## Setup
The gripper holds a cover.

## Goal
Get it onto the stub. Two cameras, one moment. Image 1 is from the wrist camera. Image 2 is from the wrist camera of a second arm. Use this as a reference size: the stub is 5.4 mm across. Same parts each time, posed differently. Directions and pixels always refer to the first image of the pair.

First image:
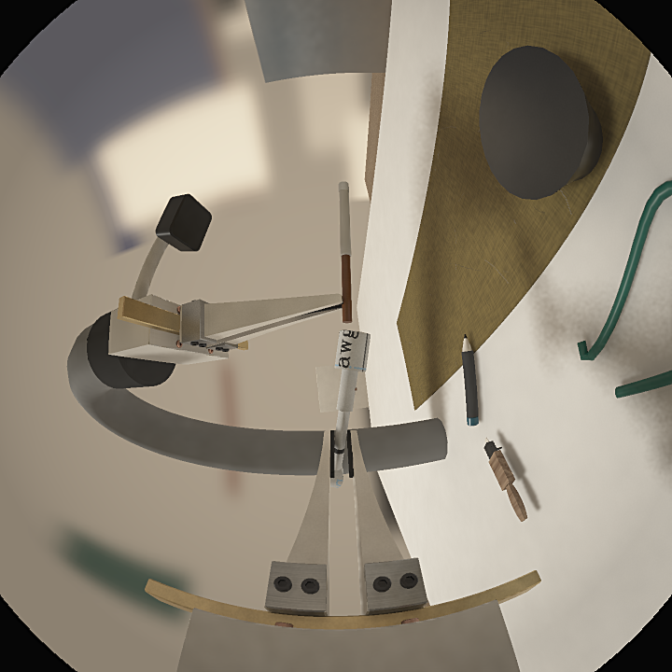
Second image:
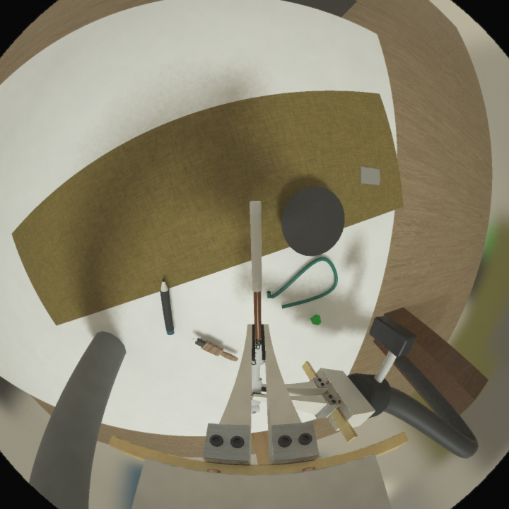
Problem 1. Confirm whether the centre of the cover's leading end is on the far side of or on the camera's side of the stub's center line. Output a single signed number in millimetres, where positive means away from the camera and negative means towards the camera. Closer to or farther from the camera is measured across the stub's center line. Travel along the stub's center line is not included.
+1.0

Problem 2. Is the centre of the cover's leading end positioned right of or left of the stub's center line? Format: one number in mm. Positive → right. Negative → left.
+4.2

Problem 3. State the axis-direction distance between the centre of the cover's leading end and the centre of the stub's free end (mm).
6.0 mm

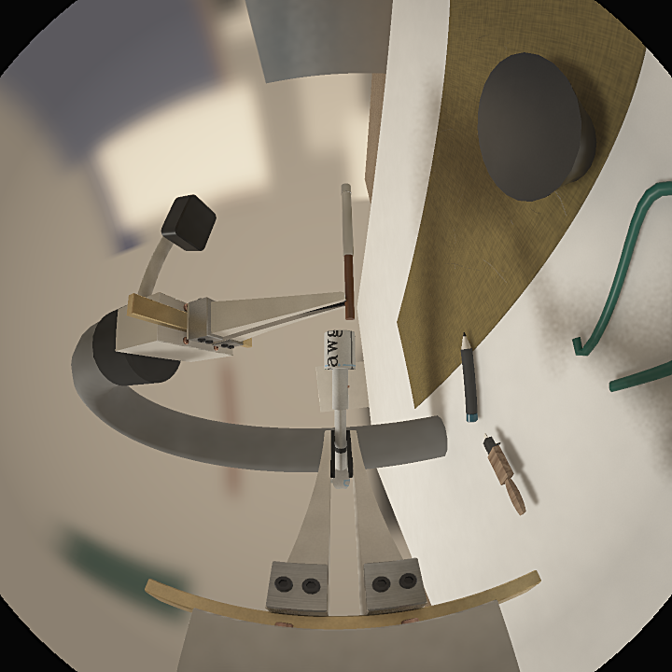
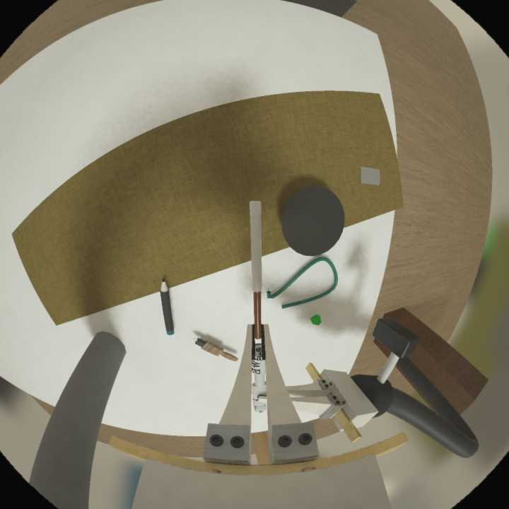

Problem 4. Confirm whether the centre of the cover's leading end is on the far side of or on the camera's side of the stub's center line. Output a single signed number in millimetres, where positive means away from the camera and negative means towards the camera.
+0.2

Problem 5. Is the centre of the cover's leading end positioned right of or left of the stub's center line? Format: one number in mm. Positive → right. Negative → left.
-6.1

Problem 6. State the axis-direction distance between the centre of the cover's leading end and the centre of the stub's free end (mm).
7.9 mm

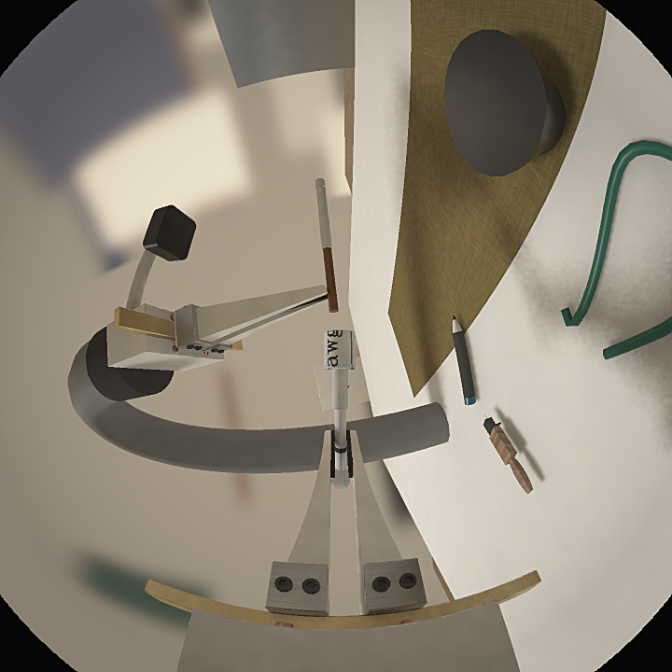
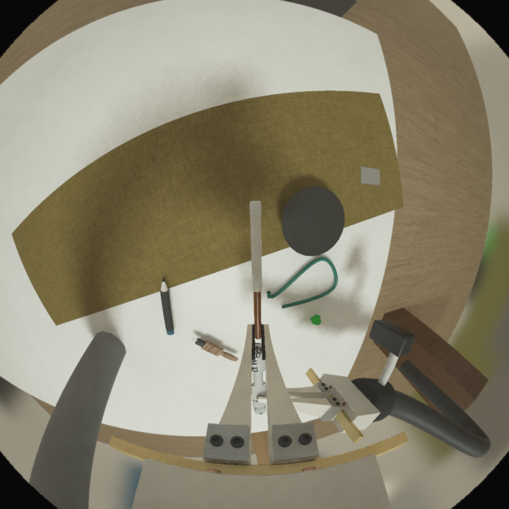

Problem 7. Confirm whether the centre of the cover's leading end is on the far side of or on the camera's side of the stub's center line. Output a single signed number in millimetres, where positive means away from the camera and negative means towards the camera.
+1.3

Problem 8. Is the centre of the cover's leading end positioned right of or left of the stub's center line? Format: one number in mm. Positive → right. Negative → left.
+1.9

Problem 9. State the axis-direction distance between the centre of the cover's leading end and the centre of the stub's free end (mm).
12.6 mm

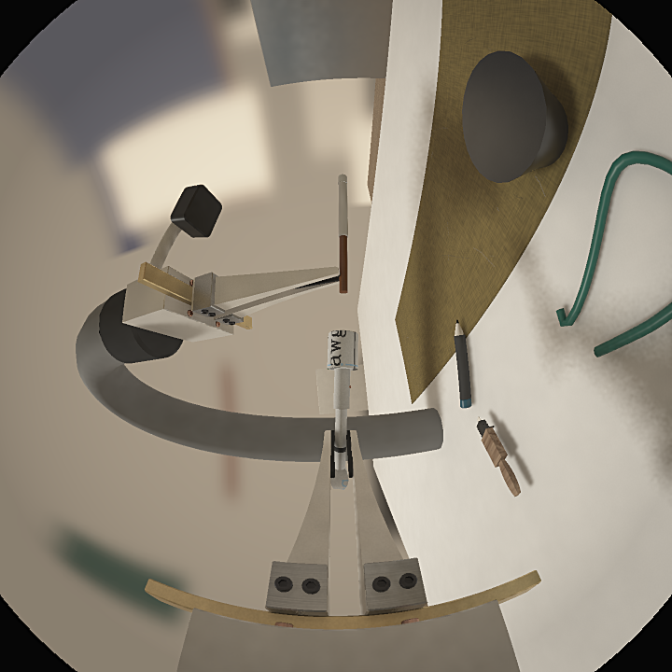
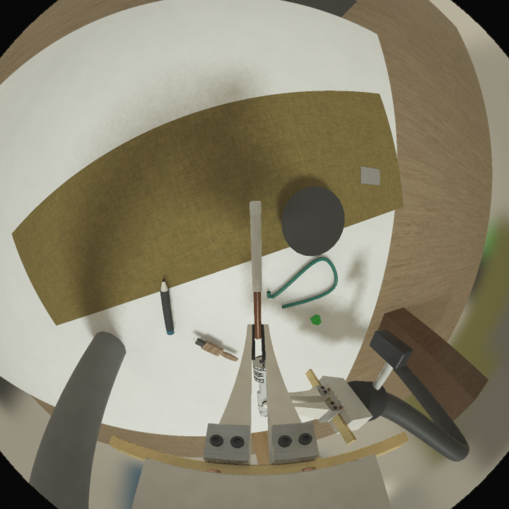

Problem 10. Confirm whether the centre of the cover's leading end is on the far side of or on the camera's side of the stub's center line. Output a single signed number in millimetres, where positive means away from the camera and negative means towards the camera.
-3.5

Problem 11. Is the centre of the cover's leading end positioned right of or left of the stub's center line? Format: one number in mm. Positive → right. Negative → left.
-0.2

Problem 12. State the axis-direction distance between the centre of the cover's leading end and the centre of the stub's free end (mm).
27.1 mm

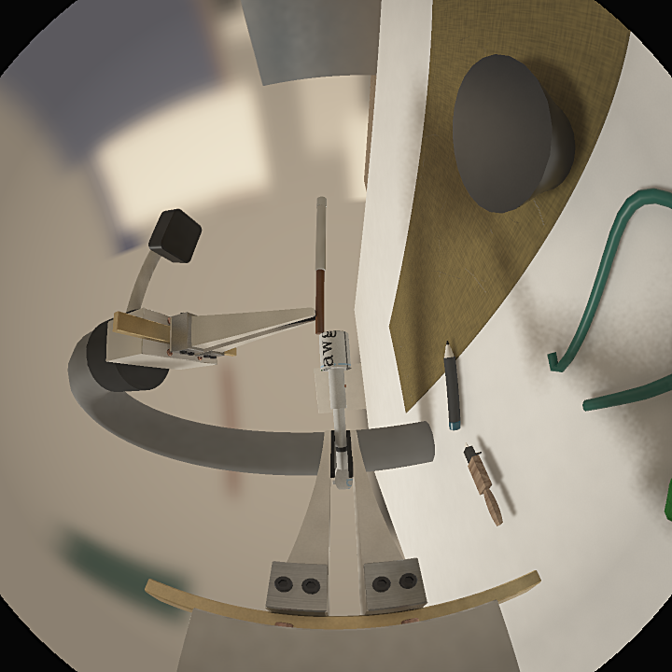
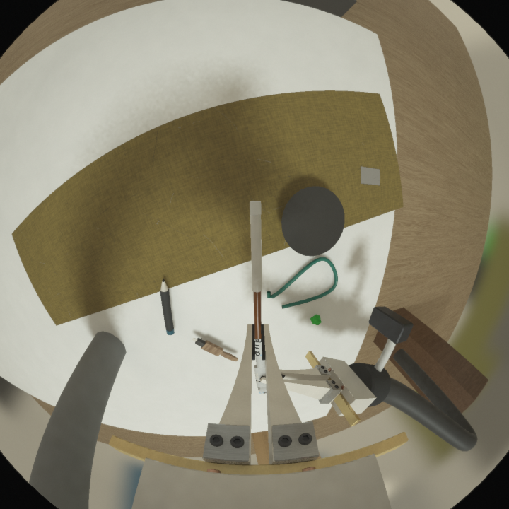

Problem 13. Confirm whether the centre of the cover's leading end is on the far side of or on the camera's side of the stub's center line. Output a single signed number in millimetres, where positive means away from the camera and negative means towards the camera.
-1.8

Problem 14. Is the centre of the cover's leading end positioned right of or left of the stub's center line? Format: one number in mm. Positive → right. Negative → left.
+8.1

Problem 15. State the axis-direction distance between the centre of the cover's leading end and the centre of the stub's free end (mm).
1.0 mm
